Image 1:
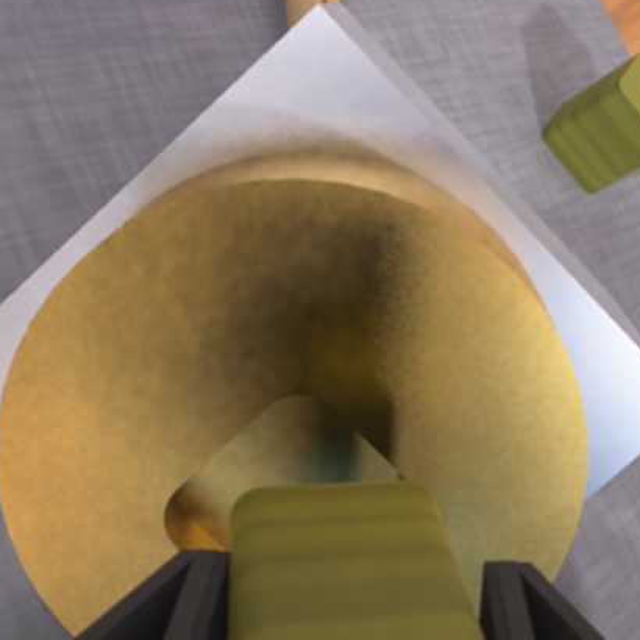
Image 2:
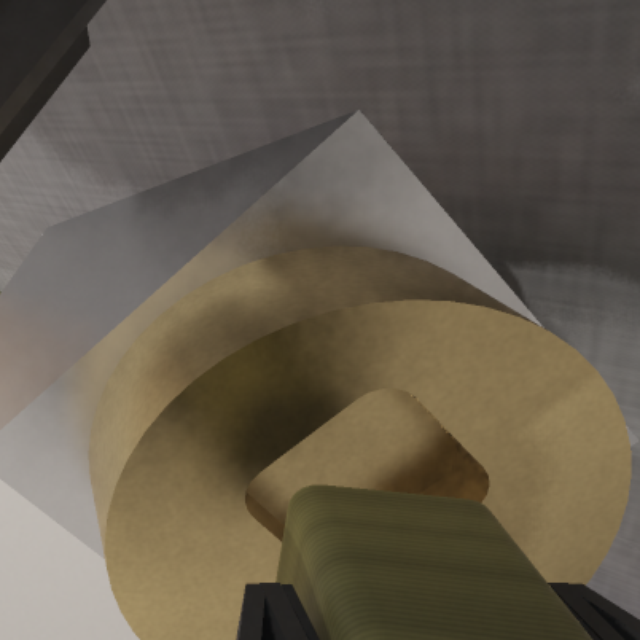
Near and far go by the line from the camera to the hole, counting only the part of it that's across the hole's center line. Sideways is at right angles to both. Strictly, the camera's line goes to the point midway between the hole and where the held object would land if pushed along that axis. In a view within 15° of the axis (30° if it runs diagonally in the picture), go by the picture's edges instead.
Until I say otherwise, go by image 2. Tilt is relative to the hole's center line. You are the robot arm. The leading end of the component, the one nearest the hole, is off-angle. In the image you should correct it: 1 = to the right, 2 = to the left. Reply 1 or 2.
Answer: 2
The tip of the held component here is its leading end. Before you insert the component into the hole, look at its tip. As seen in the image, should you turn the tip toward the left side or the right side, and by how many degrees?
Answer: The left side, 6 degrees
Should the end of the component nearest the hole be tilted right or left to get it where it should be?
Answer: left
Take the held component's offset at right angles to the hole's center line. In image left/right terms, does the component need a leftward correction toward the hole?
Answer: No
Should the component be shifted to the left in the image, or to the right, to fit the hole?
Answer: It should be shifted to the right.
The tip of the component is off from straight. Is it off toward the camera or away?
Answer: away
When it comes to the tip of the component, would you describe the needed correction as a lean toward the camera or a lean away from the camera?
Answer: Toward
